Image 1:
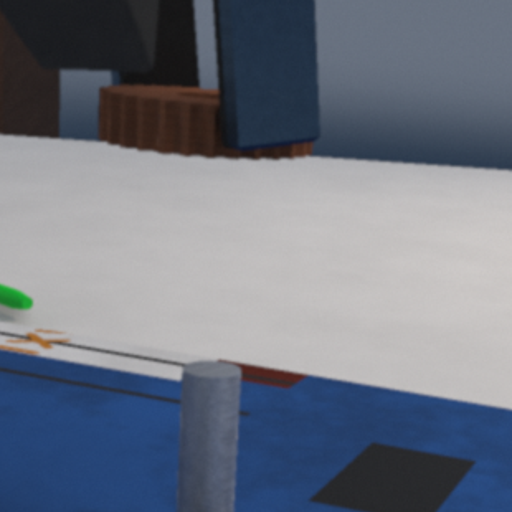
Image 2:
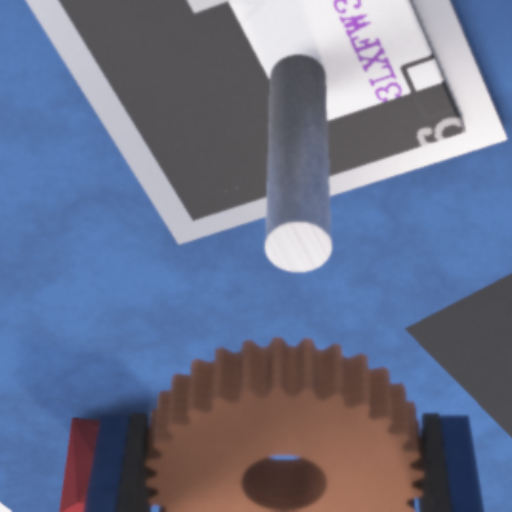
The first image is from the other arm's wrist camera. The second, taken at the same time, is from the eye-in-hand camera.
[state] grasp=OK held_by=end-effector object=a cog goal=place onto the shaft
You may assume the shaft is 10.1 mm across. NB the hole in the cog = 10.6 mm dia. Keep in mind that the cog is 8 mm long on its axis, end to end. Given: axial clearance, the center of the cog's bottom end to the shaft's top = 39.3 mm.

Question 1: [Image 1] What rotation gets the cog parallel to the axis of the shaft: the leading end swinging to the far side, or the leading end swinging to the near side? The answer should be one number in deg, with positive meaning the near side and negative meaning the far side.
0
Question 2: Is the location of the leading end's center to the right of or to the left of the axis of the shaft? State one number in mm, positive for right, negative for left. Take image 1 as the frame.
-2.6
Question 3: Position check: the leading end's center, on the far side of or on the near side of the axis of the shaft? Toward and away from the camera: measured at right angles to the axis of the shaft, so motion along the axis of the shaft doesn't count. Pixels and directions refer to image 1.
Near side
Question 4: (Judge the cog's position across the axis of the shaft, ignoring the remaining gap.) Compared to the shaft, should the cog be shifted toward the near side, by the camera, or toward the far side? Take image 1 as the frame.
Toward the far side, 3.4 mm.
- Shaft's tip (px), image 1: (211, 368)
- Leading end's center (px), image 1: (206, 145)
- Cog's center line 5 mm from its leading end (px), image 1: (208, 114)
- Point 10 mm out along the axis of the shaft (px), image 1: (214, 313)
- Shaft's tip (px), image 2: (298, 247)
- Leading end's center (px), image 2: (284, 432)
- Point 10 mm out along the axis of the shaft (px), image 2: (298, 293)
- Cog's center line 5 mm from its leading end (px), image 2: (284, 463)
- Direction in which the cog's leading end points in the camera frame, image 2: [0.00, -0.58, 0.81]
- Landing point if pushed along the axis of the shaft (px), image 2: (286, 228)
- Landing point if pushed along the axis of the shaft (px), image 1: (196, 373)
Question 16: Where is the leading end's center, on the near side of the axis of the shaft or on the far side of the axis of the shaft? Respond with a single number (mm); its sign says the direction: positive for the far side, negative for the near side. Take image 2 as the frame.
-3.8
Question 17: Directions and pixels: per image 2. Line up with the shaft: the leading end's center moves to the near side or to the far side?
Far side
